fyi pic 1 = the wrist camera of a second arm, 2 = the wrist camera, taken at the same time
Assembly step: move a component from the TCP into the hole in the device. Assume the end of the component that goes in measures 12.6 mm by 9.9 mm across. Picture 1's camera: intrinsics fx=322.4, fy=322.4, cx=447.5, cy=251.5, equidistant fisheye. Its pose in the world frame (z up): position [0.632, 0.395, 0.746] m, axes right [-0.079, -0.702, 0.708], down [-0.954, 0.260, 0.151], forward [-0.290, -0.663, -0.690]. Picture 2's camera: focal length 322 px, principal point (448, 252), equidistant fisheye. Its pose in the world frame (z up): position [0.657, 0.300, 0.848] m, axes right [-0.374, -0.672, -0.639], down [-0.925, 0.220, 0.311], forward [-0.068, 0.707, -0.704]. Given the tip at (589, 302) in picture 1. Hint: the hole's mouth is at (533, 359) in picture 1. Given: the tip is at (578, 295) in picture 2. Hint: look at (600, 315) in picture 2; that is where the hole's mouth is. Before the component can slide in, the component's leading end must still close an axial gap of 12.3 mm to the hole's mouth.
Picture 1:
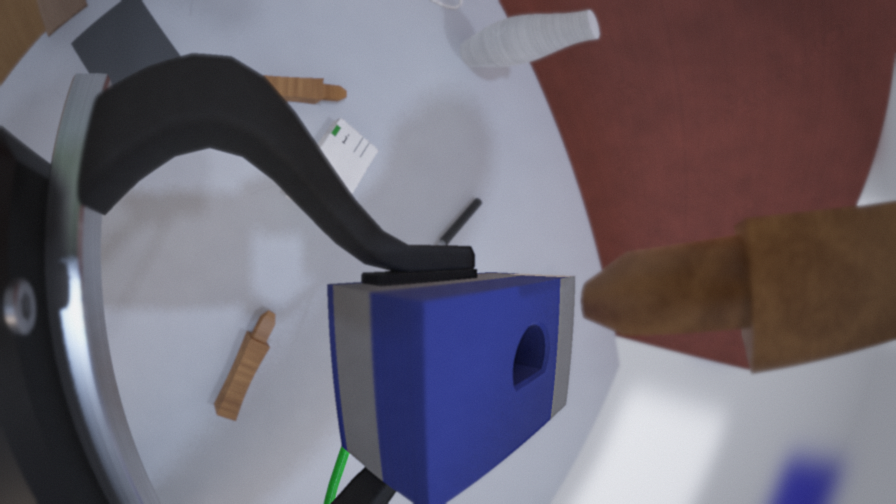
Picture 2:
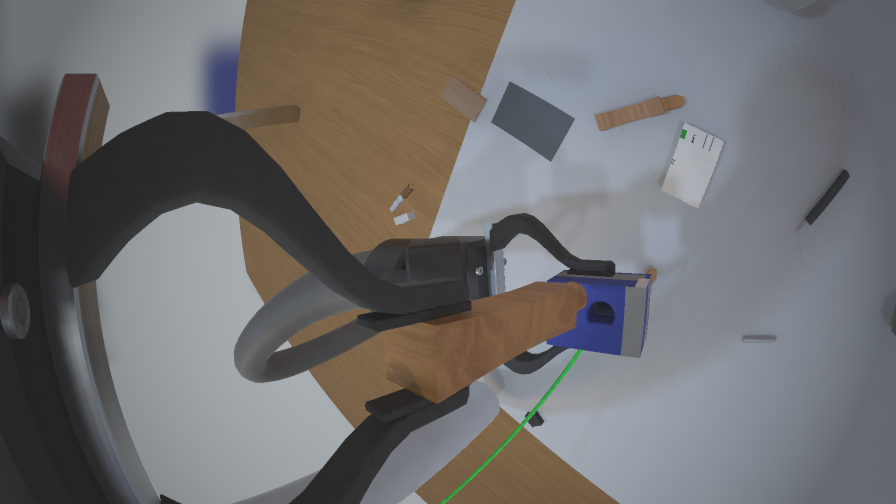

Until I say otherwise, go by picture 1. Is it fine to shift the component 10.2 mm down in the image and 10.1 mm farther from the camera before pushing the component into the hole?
Not yet. Tilt the component's back end 6.4 degrees down in the image and 5.5 degrees farther from the camera, pivoting on its tip. Then make that move, and guide it straight in.
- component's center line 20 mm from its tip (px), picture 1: (731, 289)
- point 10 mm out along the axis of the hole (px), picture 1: (583, 368)
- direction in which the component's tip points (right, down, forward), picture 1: [-0.68, 0.13, 0.72]
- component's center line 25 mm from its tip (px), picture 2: (552, 305)
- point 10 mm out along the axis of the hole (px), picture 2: (594, 323)
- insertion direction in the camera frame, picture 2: [0.64, -0.17, 0.75]
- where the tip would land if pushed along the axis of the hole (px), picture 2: (586, 287)
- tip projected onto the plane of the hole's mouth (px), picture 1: (515, 296)
